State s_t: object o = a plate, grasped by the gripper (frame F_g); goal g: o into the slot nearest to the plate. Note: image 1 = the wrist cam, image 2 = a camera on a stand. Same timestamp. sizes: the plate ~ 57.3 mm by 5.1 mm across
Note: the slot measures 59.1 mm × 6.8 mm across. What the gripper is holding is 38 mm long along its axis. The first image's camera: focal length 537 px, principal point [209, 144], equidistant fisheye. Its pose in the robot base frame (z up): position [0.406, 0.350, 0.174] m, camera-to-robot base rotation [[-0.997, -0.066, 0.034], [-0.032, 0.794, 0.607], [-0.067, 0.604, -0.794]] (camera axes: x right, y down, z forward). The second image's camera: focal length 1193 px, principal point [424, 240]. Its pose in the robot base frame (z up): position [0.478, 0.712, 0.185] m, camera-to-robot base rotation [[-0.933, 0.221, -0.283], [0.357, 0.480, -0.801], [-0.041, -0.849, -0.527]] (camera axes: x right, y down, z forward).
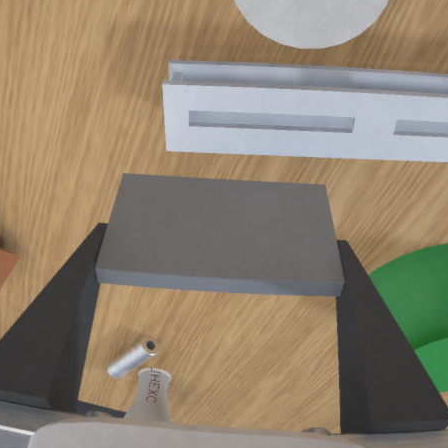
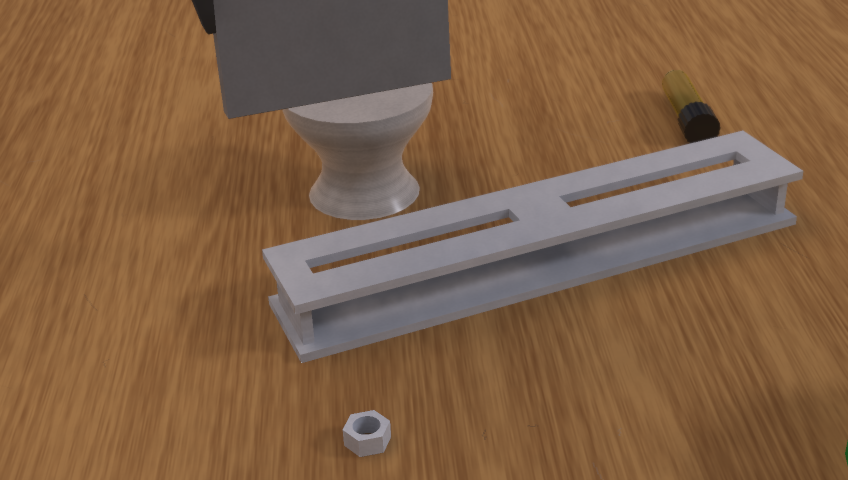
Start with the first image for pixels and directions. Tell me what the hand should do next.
Swing the plate's rear end 4 deg away from the camera, pivoting on its leading end. Shift the plate 14.9 mm right and 7.3 mm away from the camera. Then slide it straight in.
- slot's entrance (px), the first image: [271, 121]
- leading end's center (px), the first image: [223, 185]
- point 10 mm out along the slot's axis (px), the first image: [272, 138]
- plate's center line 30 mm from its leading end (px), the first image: [220, 261]
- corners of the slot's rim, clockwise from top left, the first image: [188, 110], [355, 117], [352, 133], [188, 126]
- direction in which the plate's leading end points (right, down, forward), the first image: [0.05, -0.54, 0.84]
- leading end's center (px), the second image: [340, 95]
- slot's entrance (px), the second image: [414, 240]
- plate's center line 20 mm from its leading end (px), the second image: [332, 17]
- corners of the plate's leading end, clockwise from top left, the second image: [223, 112], [444, 73], [451, 79], [228, 119]
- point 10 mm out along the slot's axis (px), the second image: [412, 207]
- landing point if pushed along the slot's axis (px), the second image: [352, 241]
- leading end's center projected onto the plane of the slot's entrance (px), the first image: [229, 104]
